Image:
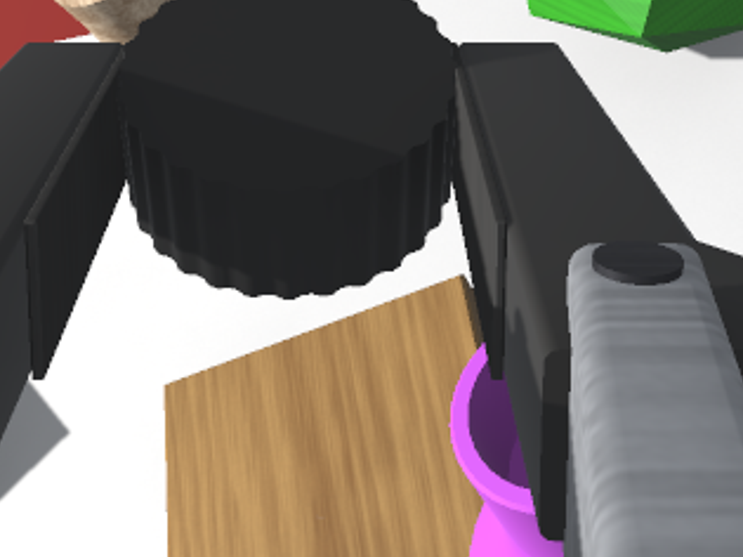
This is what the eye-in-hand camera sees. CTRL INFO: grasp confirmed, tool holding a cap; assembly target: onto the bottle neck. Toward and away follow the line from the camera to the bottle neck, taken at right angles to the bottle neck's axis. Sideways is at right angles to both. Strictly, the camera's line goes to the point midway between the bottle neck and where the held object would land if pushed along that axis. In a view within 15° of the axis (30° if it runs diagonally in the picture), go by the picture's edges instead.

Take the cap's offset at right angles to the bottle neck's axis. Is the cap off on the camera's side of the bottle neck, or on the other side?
the other side
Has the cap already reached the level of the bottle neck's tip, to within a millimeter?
No
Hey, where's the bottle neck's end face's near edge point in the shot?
x=616, y=485
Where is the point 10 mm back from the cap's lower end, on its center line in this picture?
x=288, y=87
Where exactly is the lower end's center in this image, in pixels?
x=290, y=173
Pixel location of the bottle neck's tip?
x=558, y=400
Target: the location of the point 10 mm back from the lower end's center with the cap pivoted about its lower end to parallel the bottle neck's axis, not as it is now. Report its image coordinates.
x=240, y=99
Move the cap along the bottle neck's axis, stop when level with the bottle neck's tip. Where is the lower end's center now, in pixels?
x=425, y=369
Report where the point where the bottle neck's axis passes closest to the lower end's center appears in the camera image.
x=436, y=195
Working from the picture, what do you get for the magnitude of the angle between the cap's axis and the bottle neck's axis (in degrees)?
24
